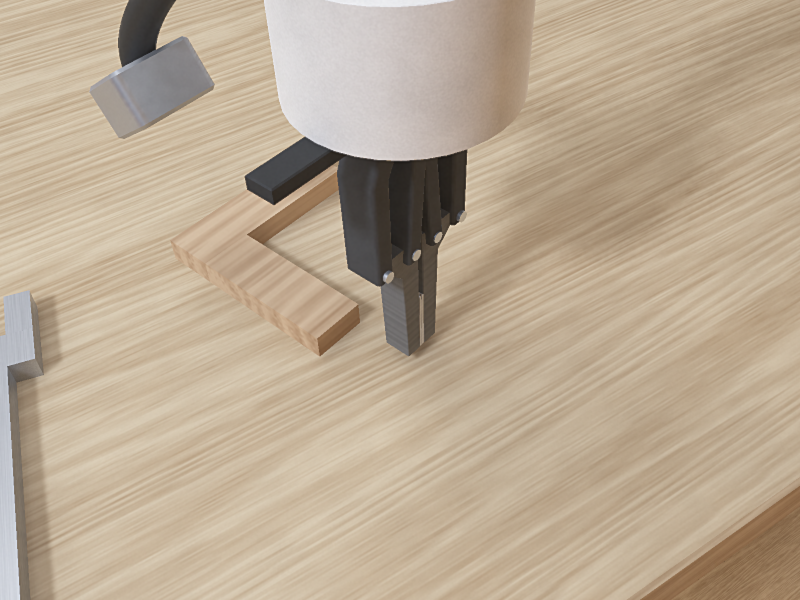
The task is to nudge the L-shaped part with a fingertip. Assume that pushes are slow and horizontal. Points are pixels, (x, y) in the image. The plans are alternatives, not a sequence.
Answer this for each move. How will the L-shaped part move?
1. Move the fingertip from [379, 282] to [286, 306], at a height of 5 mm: It slides, and turns clockwise by about 20° (seen from above).
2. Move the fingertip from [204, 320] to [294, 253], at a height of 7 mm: It slides, and turns counterclockwise by about 15° (seen from above).
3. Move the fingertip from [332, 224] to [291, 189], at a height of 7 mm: It slides, and turns counterclockwise by about 15° (seen from above).
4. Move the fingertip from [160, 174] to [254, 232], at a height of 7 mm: It slides along with almost no turn.
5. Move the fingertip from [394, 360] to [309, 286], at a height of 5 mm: It slides along with almost no turn.
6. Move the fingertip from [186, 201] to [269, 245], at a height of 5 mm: It slides along with almost no turn.
